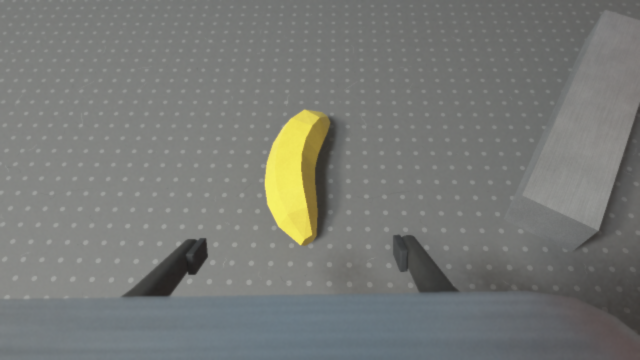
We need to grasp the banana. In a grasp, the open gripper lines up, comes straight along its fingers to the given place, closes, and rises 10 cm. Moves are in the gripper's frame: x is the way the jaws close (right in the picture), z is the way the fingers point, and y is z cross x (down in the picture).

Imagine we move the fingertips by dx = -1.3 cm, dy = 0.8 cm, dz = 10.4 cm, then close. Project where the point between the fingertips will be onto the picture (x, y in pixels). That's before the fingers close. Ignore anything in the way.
(289, 192)

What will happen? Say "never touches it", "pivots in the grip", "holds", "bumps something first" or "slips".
holds
